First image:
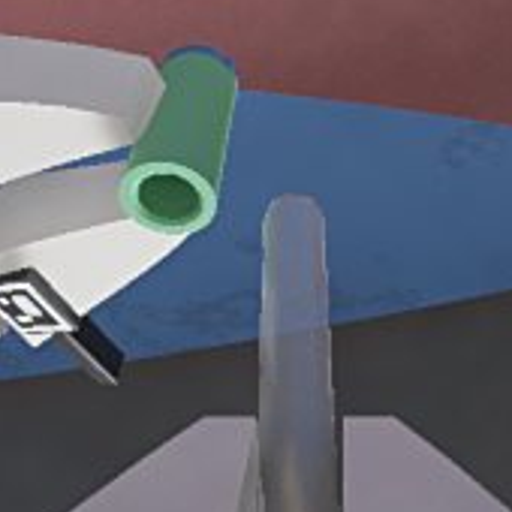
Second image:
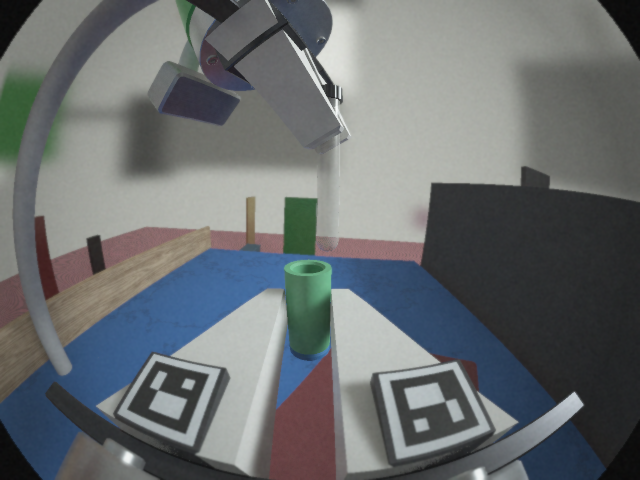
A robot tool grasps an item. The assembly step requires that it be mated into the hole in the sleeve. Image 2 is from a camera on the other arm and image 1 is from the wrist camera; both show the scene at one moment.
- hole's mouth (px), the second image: [307, 267]
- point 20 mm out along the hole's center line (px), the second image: [306, 200]
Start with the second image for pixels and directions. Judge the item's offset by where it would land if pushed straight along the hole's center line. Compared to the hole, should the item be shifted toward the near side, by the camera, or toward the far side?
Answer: Toward the near side, 17.0 mm.
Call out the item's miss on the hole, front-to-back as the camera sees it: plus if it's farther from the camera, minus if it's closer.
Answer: +17.0 mm
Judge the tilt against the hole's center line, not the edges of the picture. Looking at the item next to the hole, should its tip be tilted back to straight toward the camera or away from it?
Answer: Its tip should be tilted back away from the camera.
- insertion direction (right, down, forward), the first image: [0.00, -0.73, 0.68]
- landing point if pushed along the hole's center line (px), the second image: [327, 251]
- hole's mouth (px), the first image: [166, 200]
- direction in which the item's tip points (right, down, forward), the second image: [-0.01, 0.98, 0.19]
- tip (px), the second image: [327, 250]
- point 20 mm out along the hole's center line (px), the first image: [141, 312]
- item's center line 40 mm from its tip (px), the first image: [297, 470]
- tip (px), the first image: [293, 203]
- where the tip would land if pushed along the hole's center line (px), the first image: [293, 202]
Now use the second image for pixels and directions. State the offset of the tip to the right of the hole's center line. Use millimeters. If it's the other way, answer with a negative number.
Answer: 6.5
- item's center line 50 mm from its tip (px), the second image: [329, 117]
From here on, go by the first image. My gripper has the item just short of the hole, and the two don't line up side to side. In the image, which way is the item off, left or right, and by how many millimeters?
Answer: Right, 17.9 mm
